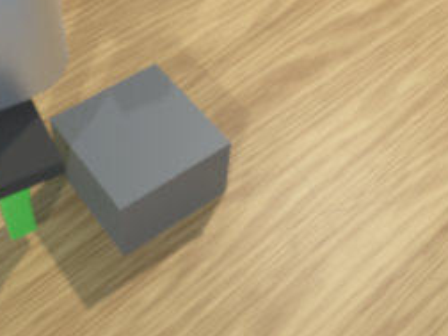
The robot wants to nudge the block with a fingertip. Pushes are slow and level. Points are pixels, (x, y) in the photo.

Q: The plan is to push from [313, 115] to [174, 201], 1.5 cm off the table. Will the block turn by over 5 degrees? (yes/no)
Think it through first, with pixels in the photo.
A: In the photo, it goes mostly left.
The center of mass is at [140, 156].
The push's line passes below the center of mass.
Pushing left, below the center of mass, turns it clockwise.
Answer: yes
